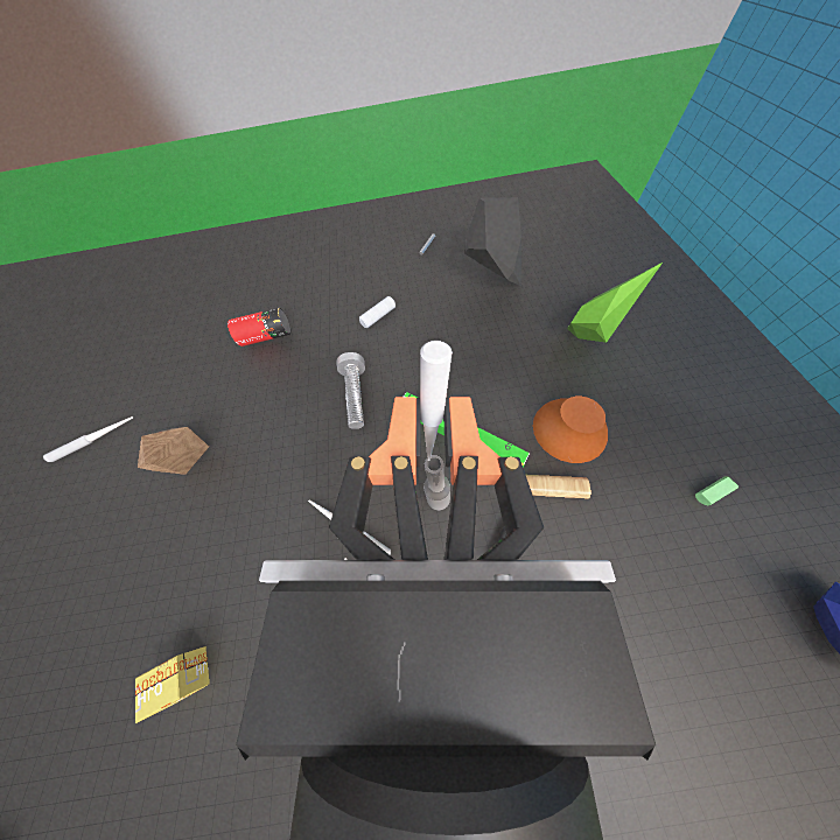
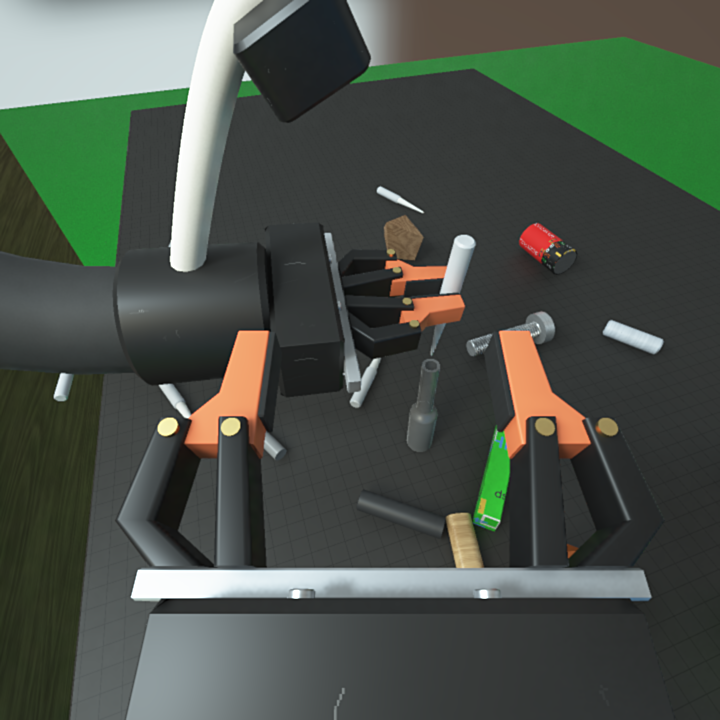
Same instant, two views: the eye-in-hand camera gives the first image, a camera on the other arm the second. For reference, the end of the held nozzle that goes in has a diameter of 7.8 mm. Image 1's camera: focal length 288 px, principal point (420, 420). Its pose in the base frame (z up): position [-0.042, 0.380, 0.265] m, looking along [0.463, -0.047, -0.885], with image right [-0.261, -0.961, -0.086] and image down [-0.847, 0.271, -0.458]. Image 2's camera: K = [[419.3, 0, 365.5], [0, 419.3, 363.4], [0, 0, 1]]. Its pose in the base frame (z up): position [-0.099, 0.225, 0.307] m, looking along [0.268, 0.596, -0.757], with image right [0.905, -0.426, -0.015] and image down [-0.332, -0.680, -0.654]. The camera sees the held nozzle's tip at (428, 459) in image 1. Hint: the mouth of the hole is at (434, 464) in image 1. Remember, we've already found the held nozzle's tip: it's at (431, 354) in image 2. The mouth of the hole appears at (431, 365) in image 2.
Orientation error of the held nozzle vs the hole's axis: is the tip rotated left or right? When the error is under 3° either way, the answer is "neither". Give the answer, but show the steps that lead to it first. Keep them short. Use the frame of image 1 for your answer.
Tip at (428, 459)
50 mm back along its center line: (431, 414)
If it were straight, that would be at (422, 420)
The difference has a component of 10.6 px right
At about 2.3 px/mm, that's 10.6 / 2.3 = 4.6 mm
Its upper end leans asin(4.6 / 50) = 5° that way, so its tip points left
=> left
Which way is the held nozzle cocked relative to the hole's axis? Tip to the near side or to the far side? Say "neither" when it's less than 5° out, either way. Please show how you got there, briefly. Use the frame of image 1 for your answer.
If it were straight, the held nozzle would be seen about 20° from end-on
It's seen about 23° from end-on
Its upper end leans 23 - 20 = 3° to the far side, so its tip points to the near side
=> neither
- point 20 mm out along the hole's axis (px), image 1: (432, 452)
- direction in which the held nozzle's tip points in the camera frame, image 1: [0.00, 0.51, 0.86]
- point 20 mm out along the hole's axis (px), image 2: (434, 344)
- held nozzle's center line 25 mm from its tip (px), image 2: (439, 328)
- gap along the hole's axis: 8.1 mm
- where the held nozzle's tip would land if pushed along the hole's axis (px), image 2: (430, 362)
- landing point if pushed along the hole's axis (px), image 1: (429, 464)
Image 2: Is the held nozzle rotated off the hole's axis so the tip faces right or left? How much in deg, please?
left, 5°
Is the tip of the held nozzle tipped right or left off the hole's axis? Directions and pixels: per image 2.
left
